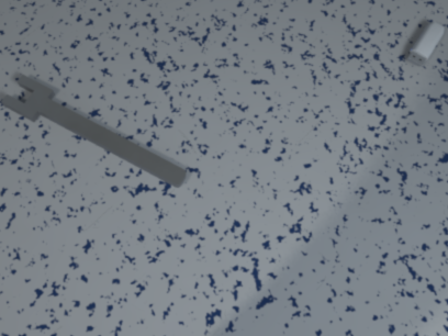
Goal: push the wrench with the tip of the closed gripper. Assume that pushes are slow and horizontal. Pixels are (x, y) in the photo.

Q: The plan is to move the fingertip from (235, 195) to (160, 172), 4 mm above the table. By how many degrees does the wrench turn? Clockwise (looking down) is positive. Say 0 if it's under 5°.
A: 0
